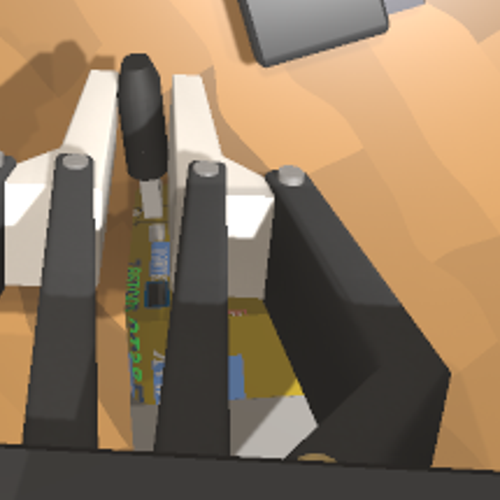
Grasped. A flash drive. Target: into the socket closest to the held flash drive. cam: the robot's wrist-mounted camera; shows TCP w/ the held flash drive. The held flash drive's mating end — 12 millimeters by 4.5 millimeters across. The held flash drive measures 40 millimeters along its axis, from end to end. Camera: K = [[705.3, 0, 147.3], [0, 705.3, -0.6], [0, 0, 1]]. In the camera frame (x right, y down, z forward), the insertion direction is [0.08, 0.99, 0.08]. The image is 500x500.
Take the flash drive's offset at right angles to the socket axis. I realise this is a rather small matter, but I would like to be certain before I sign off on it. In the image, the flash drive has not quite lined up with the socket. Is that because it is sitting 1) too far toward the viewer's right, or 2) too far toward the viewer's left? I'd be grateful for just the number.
1
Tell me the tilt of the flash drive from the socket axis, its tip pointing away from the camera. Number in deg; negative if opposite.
15
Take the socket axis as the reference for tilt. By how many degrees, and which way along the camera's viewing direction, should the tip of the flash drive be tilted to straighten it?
15° toward the camera
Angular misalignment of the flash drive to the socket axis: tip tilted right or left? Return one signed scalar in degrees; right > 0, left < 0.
2
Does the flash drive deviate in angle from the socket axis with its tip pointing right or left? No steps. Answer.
right
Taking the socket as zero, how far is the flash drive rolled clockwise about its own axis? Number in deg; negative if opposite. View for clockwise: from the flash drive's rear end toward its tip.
1
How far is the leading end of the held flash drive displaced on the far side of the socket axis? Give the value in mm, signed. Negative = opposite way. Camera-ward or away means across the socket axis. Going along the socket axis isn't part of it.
1.6
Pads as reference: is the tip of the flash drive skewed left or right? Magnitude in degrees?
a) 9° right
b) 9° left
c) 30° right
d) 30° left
a
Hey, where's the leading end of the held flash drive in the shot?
[153, 203]
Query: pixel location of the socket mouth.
[156, 293]
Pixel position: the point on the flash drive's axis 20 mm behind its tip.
[144, 135]
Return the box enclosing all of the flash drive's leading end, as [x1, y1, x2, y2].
[144, 188, 162, 219]
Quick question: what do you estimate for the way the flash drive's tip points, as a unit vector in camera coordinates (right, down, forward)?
[0.11, 0.93, 0.34]
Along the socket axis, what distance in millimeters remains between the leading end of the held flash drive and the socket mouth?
23.2 mm
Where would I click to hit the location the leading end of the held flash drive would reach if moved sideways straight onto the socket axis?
[150, 206]
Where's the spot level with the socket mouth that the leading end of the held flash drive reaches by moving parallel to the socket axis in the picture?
[160, 290]
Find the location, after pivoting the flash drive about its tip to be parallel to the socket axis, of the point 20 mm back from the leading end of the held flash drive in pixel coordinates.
[147, 126]
